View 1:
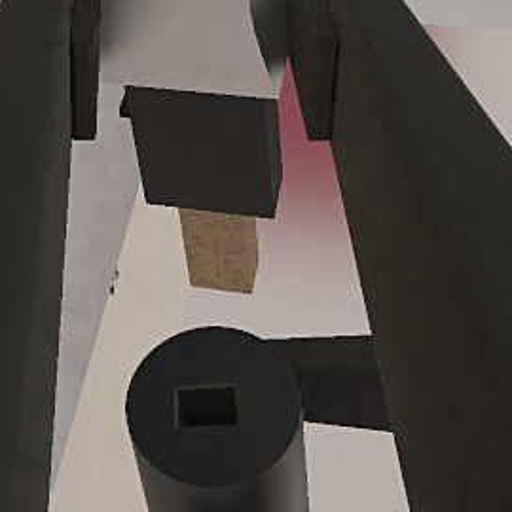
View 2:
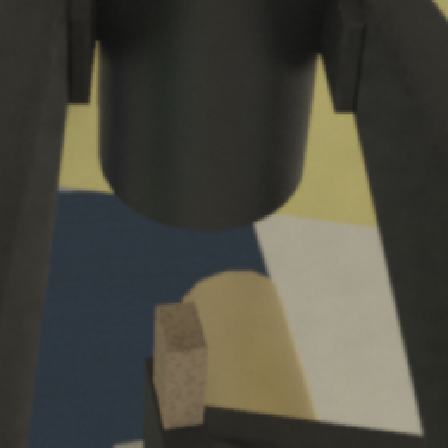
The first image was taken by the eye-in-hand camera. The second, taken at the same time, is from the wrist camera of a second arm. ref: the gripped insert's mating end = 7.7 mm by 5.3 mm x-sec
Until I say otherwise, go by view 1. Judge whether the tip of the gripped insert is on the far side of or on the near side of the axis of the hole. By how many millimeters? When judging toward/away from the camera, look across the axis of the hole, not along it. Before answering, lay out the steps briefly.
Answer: View 1: leading end at (225, 273), hole at (206, 405)
View 2: leading end at (181, 326), hole at (204, 147)
Let g be the gap along the axis, d the offset away from view 1's camera, and s the offset to the right in view 1
s ≈ 4.9 mm
In view 1 it looks 14.8 mm out along the axis: 0.51 g + 0.86 d - 0.02 s = 14.8
In view 2 it looks 22.8 mm out along the axis: 0.72 g - 0.04 d + 0.7 s = 22.8
Solving: g = 27.0 mm, d = 1.3 mm
=> Far side, 1.3 mm

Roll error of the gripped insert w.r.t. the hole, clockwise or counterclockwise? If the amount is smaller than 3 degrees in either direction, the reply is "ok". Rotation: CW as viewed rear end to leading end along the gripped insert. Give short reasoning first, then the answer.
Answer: Across its leading end, its midline runs from (195, 269) to (255, 277)
Matched to the hole, that would run from (194, 275) to (256, 271)
So it's rolled about 14° clockwise
=> Clockwise

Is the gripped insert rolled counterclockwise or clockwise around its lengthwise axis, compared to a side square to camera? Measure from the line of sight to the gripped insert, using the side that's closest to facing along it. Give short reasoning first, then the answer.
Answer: Across its leading end, its midline runs from (195, 269) to (255, 277)
Square to the camera, that would run from (194, 277) to (256, 270)
So it's rolled about 17° clockwise
=> Clockwise
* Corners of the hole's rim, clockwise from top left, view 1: (177, 388), (234, 385), (236, 422), (178, 425)
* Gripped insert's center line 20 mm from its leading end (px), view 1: (211, 167)
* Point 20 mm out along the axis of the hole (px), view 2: (197, 260)
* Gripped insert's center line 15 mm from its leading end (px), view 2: (178, 396)
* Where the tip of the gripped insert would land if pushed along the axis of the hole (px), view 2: (189, 176)
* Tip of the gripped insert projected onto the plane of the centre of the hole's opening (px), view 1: (240, 392)
